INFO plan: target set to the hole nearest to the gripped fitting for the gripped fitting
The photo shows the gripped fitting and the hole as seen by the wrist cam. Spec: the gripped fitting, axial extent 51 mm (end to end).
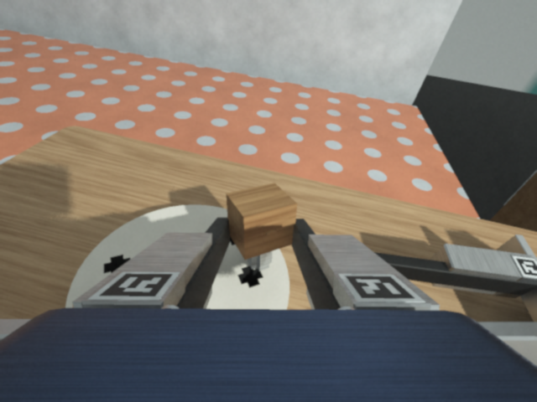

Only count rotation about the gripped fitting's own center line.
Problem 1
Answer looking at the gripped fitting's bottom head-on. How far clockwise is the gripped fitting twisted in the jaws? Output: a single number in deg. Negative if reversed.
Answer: 26
